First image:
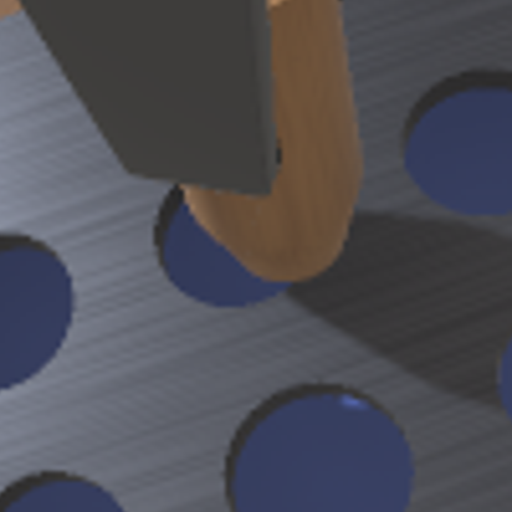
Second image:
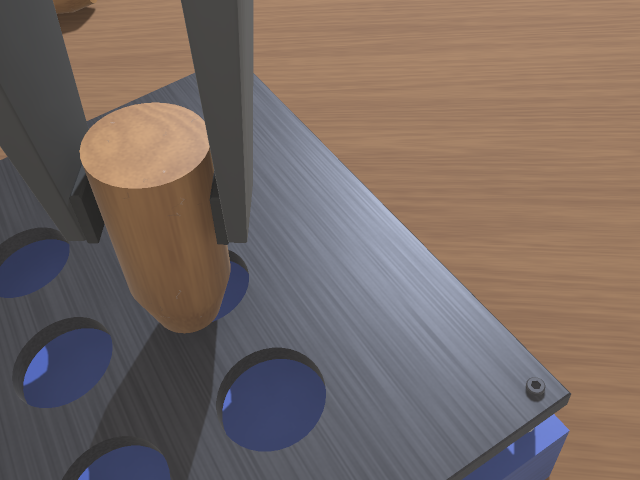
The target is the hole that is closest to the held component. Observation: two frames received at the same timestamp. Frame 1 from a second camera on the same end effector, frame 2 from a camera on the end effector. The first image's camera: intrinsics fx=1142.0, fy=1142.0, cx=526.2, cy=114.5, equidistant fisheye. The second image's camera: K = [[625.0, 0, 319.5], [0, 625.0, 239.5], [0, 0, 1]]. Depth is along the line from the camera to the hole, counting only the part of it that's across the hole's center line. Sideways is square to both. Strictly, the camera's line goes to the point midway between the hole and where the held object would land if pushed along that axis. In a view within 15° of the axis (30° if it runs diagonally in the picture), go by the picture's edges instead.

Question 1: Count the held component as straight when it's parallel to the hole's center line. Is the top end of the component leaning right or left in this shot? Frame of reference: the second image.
Right.
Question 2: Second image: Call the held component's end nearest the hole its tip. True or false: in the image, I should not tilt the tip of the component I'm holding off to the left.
True
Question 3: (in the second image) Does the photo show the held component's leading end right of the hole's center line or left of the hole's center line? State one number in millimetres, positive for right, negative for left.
-5.7
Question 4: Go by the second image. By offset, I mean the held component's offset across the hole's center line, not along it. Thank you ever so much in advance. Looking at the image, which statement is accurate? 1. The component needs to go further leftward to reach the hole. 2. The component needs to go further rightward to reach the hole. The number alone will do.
2
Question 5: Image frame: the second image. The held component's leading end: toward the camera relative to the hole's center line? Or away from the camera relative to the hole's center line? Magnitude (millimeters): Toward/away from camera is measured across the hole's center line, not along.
7.7 mm toward
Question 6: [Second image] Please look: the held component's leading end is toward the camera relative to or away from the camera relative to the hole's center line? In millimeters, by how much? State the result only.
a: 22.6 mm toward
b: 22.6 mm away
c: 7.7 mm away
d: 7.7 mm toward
d
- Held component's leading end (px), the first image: [289, 233]
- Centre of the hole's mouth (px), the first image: [237, 226]
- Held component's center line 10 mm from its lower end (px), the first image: [278, 193]
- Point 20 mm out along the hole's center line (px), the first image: [204, 161]
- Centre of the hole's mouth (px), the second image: [202, 284]
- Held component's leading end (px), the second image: [188, 305]
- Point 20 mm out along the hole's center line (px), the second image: [180, 238]
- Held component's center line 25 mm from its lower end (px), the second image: [172, 245]
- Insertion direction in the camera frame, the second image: [0.13, 0.63, 0.76]
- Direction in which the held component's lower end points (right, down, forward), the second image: [-0.02, 0.64, 0.77]
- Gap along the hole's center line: 3.9 mm
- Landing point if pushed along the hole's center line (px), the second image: [192, 313]
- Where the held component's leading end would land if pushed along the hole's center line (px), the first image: [293, 245]
